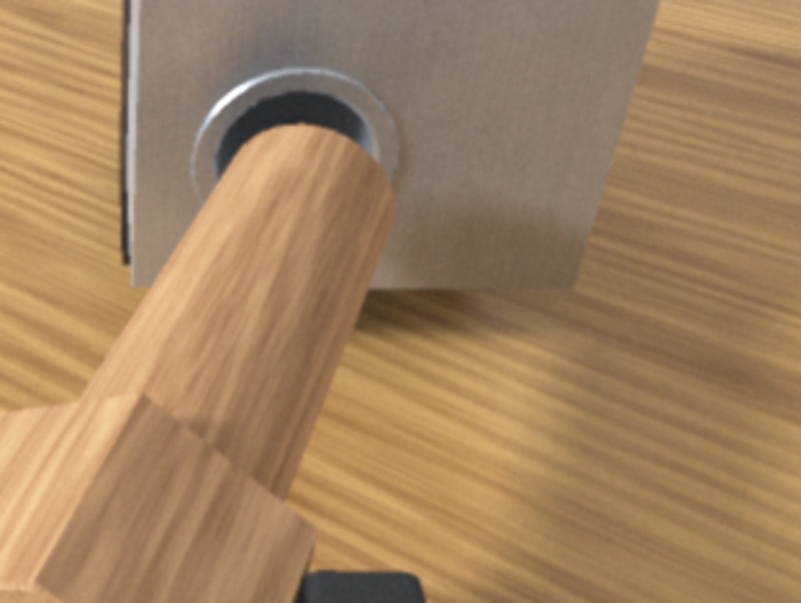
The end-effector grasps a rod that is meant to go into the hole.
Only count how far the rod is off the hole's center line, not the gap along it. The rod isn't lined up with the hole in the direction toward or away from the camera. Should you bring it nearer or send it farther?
Farther

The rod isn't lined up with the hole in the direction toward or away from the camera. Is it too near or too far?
Too near

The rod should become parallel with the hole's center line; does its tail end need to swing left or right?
Right

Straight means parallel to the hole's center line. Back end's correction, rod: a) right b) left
a

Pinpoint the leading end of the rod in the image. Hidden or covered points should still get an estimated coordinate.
[308, 201]

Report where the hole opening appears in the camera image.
[294, 164]

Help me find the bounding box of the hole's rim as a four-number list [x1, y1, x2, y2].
[216, 94, 373, 228]

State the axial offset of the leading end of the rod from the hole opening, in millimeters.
18 mm

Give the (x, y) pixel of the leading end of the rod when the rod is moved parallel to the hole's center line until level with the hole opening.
[291, 143]
